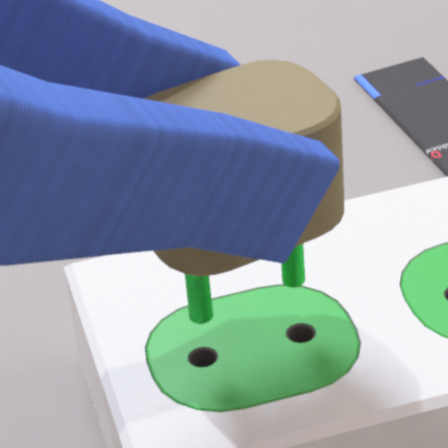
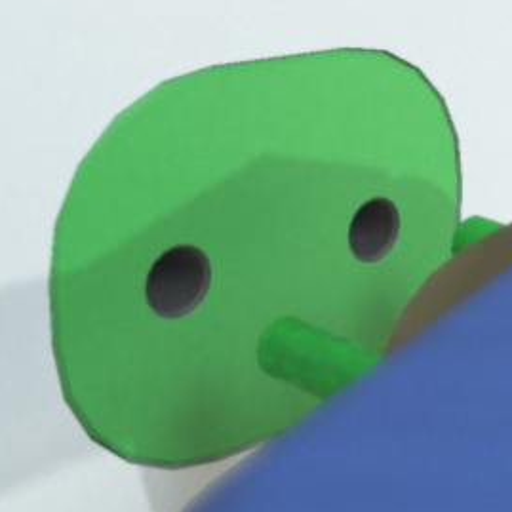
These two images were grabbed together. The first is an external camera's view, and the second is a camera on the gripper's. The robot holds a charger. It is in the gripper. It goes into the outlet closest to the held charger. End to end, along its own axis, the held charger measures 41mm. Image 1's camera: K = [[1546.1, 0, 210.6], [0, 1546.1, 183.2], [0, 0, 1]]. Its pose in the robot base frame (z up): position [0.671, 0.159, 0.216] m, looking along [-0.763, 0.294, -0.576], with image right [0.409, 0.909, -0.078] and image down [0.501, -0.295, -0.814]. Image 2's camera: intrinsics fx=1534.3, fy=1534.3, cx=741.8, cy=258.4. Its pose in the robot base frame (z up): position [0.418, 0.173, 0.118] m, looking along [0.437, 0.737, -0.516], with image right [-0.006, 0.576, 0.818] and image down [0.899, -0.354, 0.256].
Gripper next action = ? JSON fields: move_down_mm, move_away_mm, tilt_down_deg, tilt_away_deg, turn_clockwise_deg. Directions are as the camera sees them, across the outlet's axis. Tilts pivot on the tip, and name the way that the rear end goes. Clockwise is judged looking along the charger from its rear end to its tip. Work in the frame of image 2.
{"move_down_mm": 0.1, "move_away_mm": 0.1, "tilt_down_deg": 0, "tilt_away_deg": 0, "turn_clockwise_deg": 11}

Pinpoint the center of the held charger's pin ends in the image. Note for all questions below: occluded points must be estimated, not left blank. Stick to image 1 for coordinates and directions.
[248, 299]

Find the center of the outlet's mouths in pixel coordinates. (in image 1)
[252, 344]

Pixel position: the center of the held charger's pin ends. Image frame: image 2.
[377, 288]

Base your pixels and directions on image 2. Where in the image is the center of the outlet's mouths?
[282, 254]

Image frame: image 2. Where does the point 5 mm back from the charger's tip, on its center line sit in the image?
[424, 306]

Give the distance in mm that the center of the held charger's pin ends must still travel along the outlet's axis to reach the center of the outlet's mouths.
10.7 mm

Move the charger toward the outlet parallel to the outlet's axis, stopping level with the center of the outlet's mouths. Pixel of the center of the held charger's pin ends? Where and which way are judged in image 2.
[282, 252]

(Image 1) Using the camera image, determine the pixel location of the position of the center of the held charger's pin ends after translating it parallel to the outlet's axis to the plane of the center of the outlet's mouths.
[251, 344]
